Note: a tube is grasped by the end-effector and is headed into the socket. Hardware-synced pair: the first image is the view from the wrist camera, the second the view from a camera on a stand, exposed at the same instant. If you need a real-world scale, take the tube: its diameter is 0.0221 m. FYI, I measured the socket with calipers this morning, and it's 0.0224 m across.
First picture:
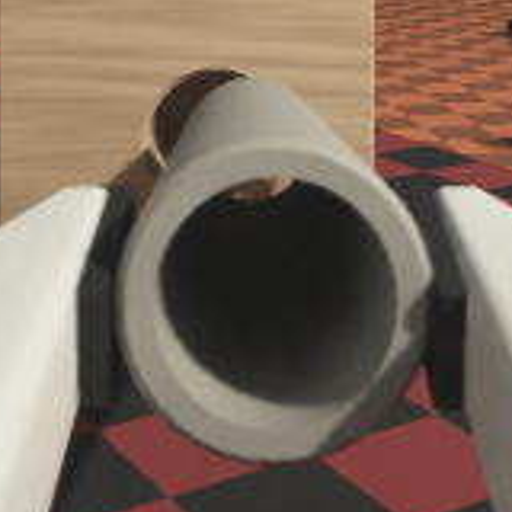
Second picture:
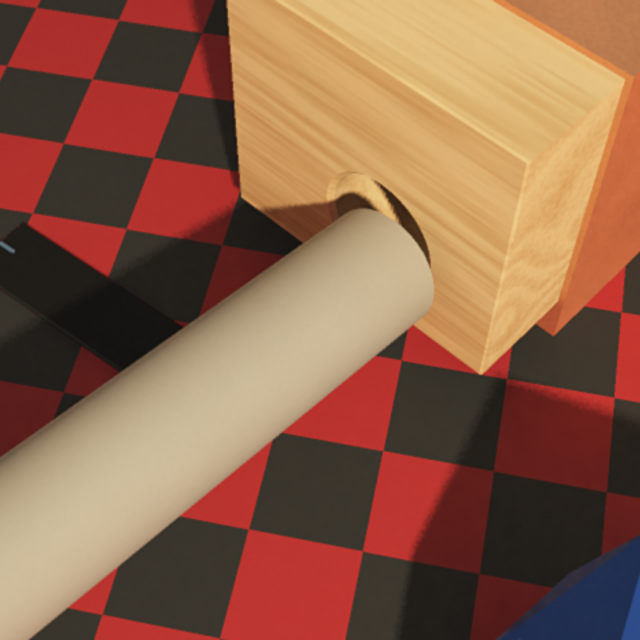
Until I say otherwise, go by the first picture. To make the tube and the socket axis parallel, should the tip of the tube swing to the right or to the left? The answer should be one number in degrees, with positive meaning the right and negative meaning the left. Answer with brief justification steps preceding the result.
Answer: Tip at [252, 146]
50 mm back along its center line: [257, 184]
If it were straight, that would be at [251, 243]
The difference has a component of 6.7 px to the right
At about 8.25 px/mm, that's 6.7 / 8.25 = 0.8 mm
Its back end leans asin(0.8 / 50) = 1° that way, so its tip points to the left
Final answer: 1
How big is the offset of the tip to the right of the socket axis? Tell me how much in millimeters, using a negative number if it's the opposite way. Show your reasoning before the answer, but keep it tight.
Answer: Tip at [252, 146], socket at [214, 142]
Gap along the axis ≈ 5.5 mm
Pushed straight in, it lands at [252, 138]
Its miss has a component of 37.5 px to the right
Scale that way ≈ 6.05 px/mm
Offset = 37.5 / 6.05 = 6.2 mm
Final answer: 6.2
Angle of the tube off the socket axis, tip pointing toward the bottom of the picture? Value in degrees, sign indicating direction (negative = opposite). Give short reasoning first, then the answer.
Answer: Tip at [252, 146]
50 mm back along its center line: [257, 184]
If it were straight, that would be at [251, 243]
The difference has a component of 58.1 px toward the top of the picture
At about 8.19 px/mm, that's 58.1 / 8.19 = 7.1 mm
Its back end leans asin(7.1 / 50) = 8° that way, so its tip points toward the bottom of the picture
Final answer: 8
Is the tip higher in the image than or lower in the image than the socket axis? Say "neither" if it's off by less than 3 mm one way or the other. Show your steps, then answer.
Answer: Tip at [252, 146], socket at [214, 142]
Gap along the axis ≈ 5.5 mm
Pushed straight in, it lands at [252, 138]
Its miss has a component of 3.2 px toward the top of the picture
Scale that way ≈ 6.02 px/mm
Offset = 3.2 / 6.02 = 0.5 mm
Final answer: neither
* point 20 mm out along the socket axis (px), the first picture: [210, 173]
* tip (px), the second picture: [383, 266]
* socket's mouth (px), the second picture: [377, 231]
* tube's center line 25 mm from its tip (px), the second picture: [283, 341]
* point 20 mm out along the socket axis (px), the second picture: [298, 297]
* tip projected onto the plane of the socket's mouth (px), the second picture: [404, 248]
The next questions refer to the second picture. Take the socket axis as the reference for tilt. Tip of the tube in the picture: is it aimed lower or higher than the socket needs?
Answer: lower
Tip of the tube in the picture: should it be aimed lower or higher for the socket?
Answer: higher
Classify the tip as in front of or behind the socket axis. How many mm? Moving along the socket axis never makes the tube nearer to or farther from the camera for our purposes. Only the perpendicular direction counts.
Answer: 3.3 mm in front
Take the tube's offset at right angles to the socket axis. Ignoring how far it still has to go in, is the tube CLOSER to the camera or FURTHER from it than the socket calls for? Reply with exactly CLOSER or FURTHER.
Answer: CLOSER
